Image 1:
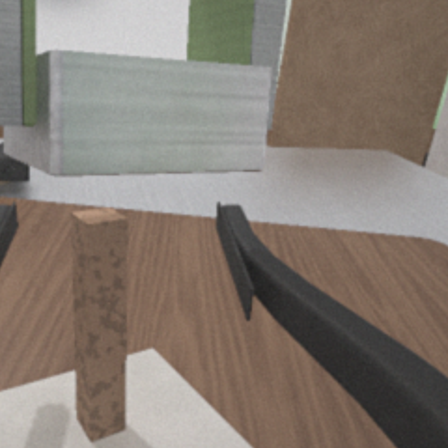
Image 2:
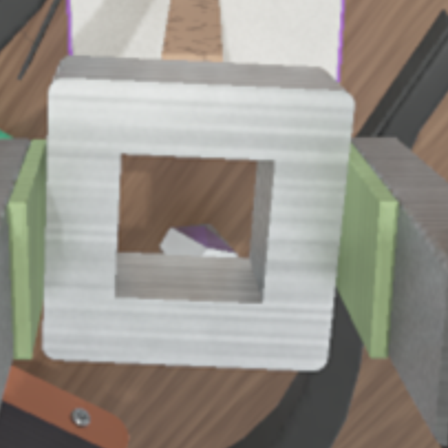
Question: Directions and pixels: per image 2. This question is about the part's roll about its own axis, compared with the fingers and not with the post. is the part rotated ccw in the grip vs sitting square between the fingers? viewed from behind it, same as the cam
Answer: no
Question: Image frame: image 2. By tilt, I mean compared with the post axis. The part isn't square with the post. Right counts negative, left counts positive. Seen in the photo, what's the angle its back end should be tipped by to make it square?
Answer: 3°
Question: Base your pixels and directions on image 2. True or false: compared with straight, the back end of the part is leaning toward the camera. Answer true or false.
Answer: true
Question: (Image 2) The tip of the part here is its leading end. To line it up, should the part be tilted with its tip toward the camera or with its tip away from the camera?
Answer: Tilt it 4° with its tip toward the camera.
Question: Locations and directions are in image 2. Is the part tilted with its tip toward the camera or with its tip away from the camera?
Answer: It's tilted 4° with its tip away from the camera.
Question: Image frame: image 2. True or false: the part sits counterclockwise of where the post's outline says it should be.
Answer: False.
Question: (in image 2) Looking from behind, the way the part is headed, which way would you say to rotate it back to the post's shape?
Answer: Counterclockwise.
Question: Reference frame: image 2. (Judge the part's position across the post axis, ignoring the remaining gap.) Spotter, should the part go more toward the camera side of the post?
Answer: Yes
